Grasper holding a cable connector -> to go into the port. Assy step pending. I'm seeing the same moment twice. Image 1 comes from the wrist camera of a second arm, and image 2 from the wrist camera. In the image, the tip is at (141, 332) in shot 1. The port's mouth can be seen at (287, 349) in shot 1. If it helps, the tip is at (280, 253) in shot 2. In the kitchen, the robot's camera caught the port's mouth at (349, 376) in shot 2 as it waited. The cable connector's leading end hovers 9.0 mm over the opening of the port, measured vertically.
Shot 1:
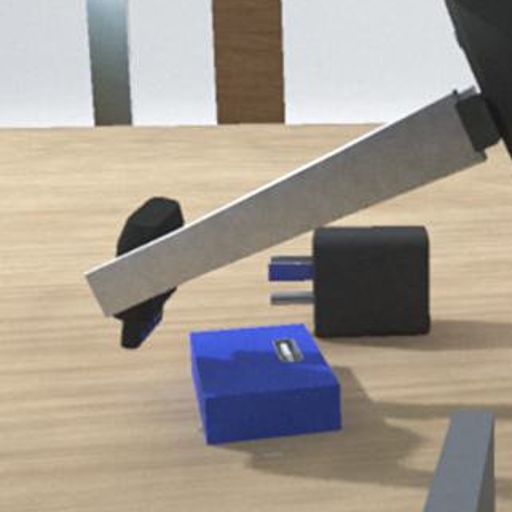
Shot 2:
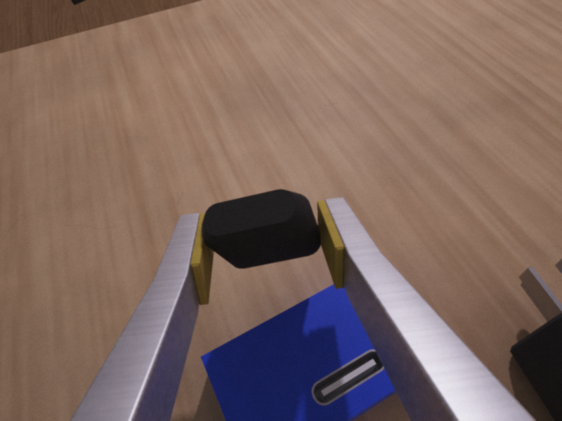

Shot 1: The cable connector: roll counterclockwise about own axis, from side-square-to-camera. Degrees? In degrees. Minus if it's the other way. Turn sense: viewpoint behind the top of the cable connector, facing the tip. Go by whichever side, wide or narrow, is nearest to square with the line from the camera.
-18
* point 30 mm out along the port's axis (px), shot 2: (359, 346)
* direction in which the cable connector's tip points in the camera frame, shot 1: [-0.21, 0.91, 0.36]
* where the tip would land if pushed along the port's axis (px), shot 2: (282, 266)
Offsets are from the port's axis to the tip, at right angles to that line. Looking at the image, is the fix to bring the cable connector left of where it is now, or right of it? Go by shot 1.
The fix is to bring it right.
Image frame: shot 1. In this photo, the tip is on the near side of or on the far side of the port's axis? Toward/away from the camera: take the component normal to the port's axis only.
near side
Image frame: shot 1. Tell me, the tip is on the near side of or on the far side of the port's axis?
near side
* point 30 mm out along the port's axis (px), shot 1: (284, 251)
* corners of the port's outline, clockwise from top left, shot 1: (273, 340), (291, 338), (302, 359), (283, 361)
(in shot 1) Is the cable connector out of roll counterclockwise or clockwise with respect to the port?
clockwise
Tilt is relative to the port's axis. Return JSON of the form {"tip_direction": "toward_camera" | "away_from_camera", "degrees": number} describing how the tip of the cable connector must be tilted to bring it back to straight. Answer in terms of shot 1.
{"tip_direction": "toward_camera", "degrees": 13}
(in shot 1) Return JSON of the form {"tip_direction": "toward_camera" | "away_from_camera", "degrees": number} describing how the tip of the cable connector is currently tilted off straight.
{"tip_direction": "away_from_camera", "degrees": 13}
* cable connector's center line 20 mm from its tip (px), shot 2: (266, 234)
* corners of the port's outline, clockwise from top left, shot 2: (310, 387), (375, 348), (387, 365), (320, 406)
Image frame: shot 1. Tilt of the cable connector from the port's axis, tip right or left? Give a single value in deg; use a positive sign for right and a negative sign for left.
-9
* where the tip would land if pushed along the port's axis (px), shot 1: (143, 362)
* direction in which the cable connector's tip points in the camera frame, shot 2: [0.20, 0.37, 0.91]
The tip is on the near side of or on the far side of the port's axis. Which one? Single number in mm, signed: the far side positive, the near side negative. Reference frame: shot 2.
35
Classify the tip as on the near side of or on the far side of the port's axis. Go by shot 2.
far side
